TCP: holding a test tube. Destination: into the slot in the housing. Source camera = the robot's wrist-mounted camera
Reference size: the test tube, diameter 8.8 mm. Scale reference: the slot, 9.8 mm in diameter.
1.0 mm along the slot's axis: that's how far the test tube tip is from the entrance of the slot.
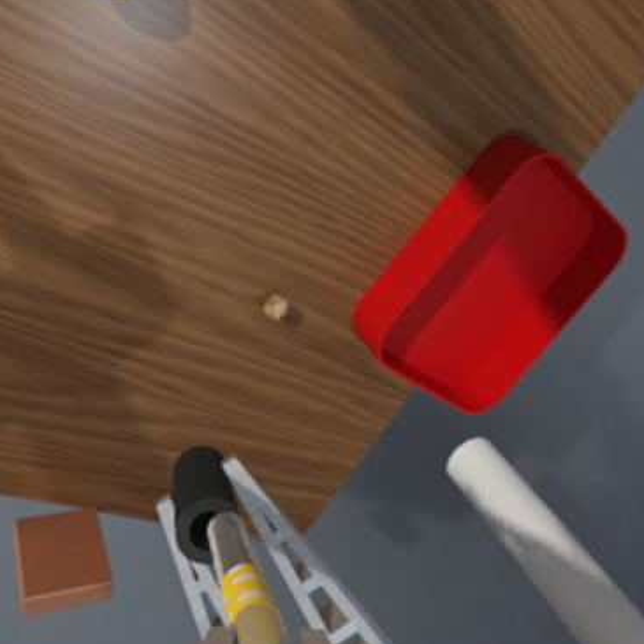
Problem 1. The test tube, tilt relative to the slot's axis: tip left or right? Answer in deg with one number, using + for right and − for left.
-2
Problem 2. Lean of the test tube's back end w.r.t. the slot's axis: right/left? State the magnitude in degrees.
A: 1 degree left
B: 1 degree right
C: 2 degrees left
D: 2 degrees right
D
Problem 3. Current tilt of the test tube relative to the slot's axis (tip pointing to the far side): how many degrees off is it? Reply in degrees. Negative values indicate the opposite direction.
7
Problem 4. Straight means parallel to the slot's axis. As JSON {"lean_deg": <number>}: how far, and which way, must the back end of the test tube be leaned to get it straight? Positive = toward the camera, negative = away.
{"lean_deg": -7}
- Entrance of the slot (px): (209, 531)
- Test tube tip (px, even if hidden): (225, 529)
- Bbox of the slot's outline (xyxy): [188, 511, 229, 551]
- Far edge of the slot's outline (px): (212, 550)
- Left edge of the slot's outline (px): (188, 536)
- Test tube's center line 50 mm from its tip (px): (255, 623)
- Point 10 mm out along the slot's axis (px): (211, 550)
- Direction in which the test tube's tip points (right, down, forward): [-0.19, 0.09, 0.98]
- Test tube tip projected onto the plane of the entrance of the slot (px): (225, 527)
